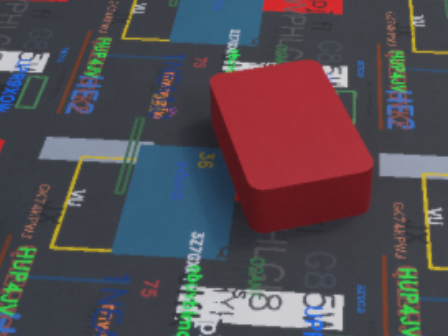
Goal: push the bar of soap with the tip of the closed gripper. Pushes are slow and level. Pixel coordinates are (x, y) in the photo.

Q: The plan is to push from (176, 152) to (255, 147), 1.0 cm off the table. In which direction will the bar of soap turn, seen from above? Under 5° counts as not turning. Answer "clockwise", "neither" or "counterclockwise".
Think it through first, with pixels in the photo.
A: In the photo, it goes mostly right.
The center of mass is at (287, 140).
The push's line passes through the center of mass.
Pushing right, through the center of mass, slides it with almost no turn.
Answer: neither
